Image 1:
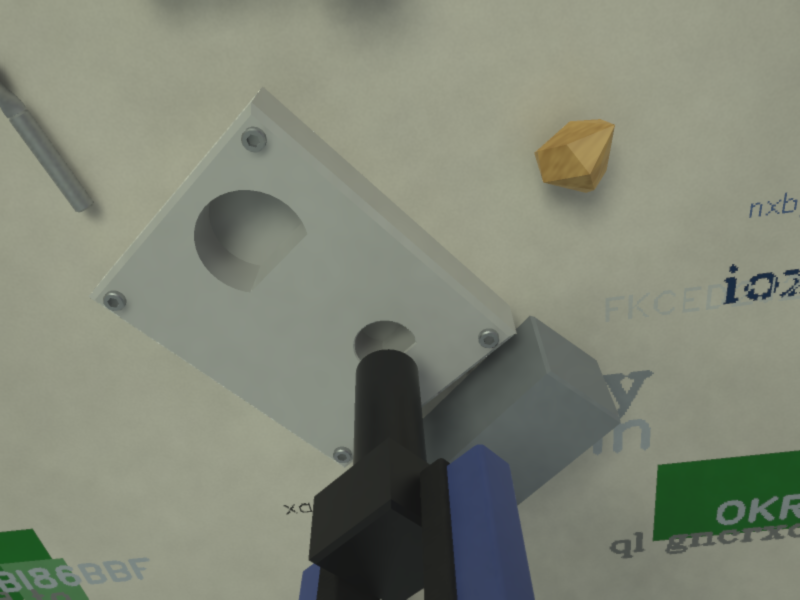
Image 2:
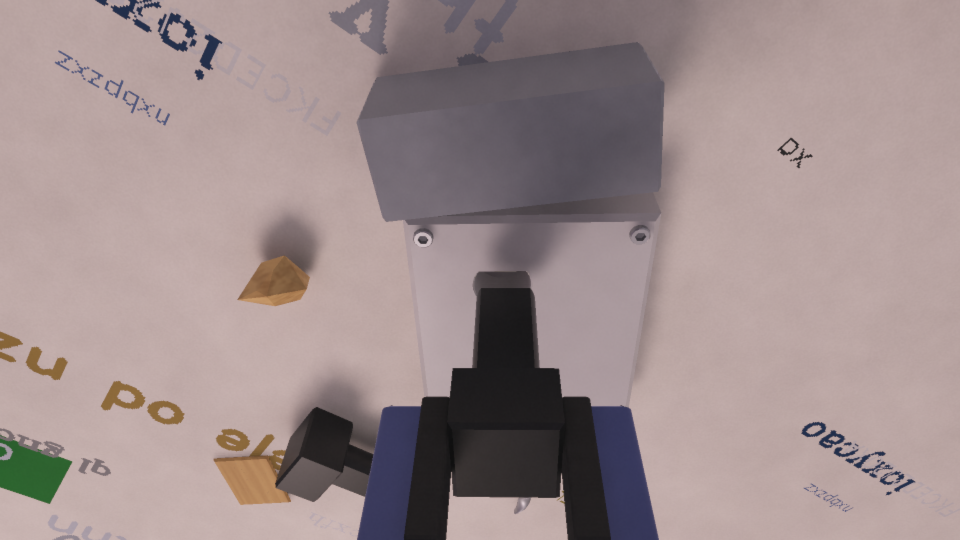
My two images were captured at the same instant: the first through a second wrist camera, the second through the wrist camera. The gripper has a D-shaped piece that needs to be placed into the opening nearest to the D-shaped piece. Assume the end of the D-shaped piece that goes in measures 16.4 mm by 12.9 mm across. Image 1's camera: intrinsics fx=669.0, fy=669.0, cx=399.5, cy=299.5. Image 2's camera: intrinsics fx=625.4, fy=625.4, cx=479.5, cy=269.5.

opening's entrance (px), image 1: [385, 347]
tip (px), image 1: [387, 374]
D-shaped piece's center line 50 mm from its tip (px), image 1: [392, 535]
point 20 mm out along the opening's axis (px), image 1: [383, 394]
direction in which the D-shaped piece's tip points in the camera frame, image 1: [-0.04, -0.54, 0.84]
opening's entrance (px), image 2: [502, 285]
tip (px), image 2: [505, 301]
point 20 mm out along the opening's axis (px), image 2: [503, 331]
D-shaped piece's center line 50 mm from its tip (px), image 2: [505, 442]
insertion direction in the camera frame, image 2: [0.02, -0.60, 0.80]
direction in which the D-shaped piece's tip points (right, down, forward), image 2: [0.03, -0.56, 0.83]
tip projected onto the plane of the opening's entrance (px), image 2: [505, 280]
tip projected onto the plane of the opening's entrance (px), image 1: [388, 352]
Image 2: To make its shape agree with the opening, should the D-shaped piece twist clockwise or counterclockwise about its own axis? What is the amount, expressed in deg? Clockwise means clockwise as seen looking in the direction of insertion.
0 deg
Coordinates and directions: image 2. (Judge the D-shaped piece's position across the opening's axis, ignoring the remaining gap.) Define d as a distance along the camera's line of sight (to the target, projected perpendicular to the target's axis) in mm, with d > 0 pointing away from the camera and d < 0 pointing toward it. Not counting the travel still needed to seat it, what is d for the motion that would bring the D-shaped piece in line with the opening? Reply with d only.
1.8
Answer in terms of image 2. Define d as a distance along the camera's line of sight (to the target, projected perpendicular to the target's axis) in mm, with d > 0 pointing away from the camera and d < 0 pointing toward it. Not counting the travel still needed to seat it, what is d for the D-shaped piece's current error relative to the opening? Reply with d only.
-1.8
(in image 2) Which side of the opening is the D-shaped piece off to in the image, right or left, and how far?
Right, 0.8 mm
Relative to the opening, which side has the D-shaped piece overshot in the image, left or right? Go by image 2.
Right
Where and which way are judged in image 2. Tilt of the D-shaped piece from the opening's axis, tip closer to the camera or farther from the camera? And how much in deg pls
farther, 3 deg
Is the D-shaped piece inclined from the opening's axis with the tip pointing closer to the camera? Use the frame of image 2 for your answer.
no
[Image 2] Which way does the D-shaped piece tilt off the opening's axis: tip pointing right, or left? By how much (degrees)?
right, 1 deg
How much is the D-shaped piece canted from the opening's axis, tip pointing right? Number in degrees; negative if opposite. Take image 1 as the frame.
-3
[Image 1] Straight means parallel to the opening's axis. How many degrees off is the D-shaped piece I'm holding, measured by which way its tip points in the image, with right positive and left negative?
-3°
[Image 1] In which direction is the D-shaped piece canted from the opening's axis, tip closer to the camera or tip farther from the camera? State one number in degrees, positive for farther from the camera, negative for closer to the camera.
-1
